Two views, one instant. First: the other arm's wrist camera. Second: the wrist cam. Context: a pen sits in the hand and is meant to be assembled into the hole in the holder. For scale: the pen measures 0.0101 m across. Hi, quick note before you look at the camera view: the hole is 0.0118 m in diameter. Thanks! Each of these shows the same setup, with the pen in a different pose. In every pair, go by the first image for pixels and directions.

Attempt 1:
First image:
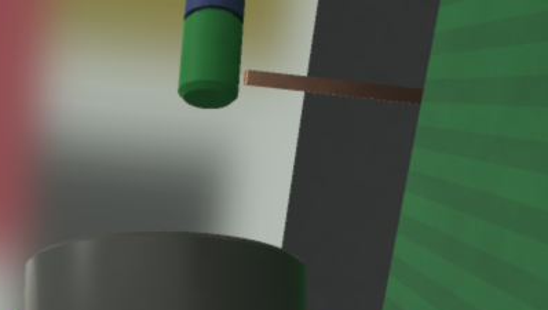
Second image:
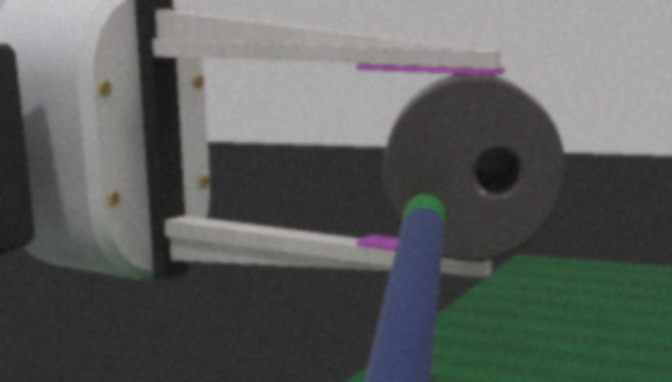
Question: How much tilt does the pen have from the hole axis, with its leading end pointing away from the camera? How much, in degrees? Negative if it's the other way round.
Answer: 2
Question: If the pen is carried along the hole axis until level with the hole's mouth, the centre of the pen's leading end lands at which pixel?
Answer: (207, 250)
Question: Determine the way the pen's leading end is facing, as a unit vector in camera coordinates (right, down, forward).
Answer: [-0.08, 0.99, -0.14]

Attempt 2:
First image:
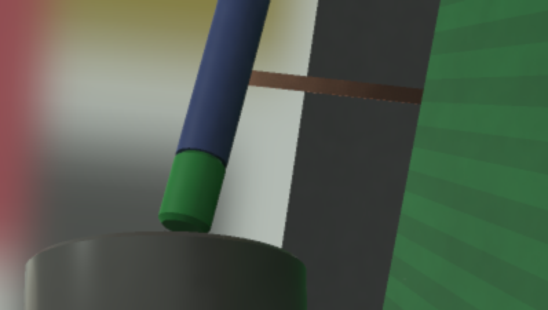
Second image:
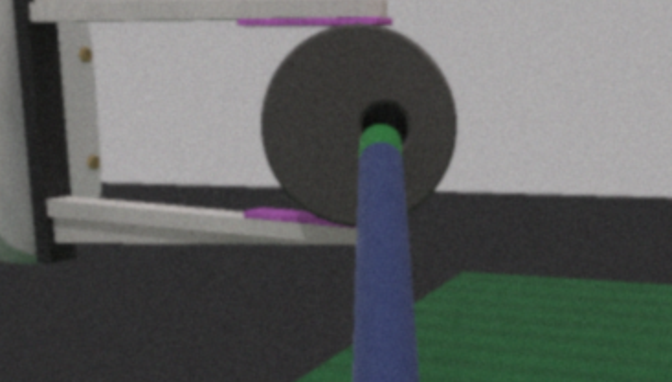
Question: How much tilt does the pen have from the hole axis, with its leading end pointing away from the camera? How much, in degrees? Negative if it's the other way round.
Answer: -1
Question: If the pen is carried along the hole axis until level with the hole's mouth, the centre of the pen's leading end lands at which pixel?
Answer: (182, 277)
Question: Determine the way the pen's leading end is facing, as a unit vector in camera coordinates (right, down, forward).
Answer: [-0.25, 0.95, -0.19]

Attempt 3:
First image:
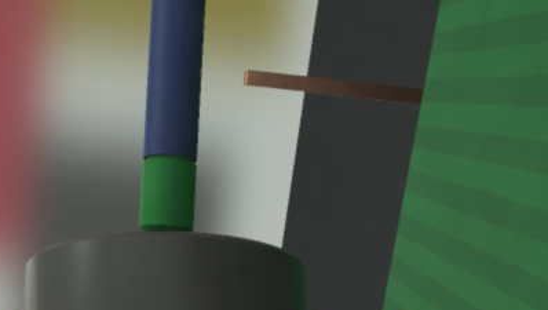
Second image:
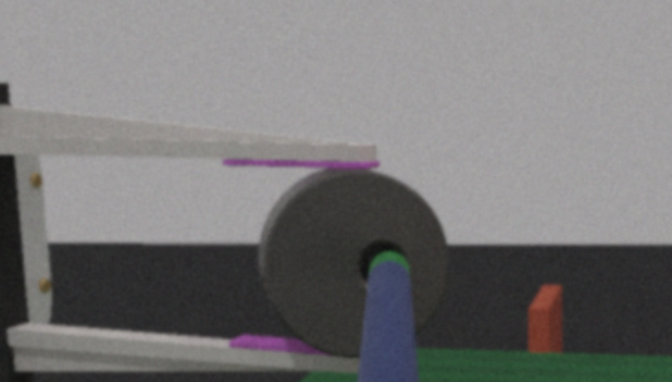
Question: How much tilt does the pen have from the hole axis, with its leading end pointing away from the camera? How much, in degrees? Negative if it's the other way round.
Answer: 10
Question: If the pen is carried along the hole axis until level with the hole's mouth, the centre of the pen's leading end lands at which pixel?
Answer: (165, 278)
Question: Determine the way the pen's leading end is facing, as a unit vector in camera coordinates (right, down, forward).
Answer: [-0.05, 1.00, 0.00]

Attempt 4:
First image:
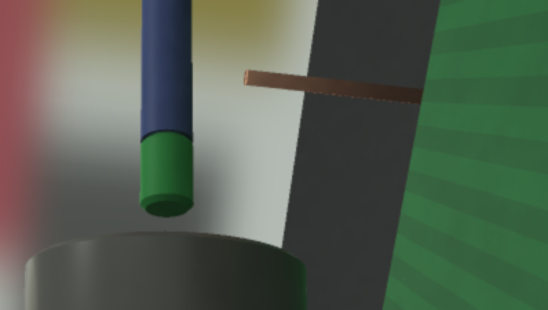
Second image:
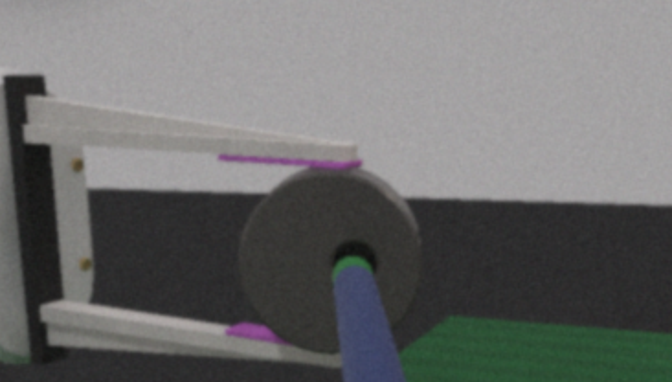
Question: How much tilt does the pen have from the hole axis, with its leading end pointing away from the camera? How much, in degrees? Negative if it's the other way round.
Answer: -4
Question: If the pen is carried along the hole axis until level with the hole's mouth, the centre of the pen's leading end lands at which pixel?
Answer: (166, 278)
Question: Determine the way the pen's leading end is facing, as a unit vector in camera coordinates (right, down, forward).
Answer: [0.00, 0.97, -0.25]

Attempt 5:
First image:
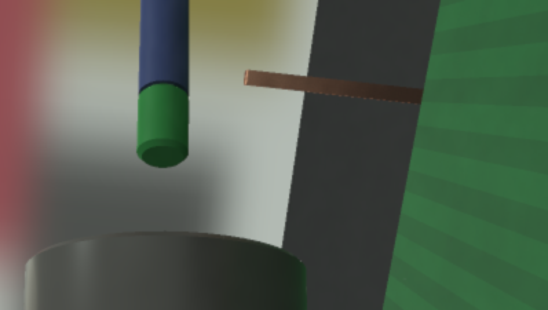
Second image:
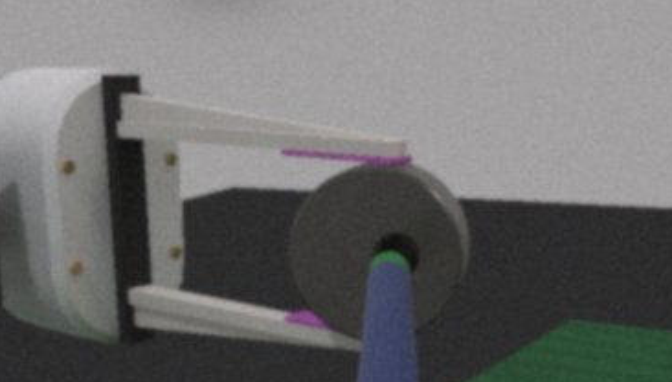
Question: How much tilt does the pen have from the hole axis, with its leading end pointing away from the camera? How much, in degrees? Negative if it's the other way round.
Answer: -9
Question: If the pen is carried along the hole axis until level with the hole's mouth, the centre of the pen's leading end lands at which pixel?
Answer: (161, 280)
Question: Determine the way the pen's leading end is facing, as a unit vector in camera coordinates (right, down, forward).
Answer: [-0.01, 0.94, -0.33]

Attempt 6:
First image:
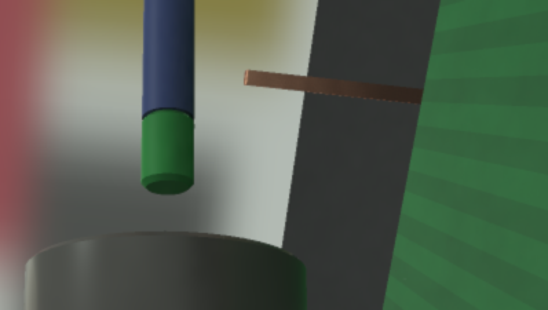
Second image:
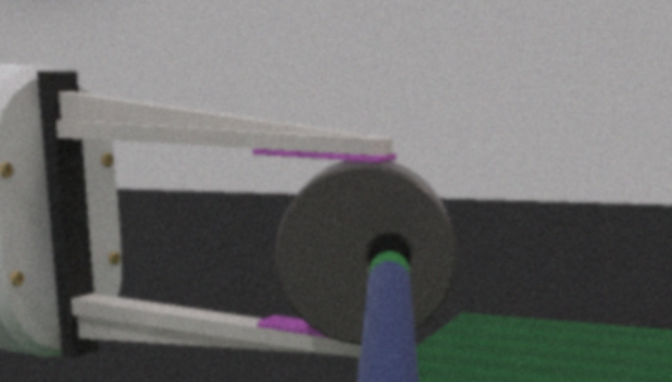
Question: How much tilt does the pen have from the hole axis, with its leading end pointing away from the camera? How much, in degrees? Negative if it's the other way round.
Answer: 0
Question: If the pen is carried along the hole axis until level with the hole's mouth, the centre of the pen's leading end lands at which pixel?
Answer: (166, 278)
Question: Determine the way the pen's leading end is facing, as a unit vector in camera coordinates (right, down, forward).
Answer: [-0.01, 0.98, -0.18]
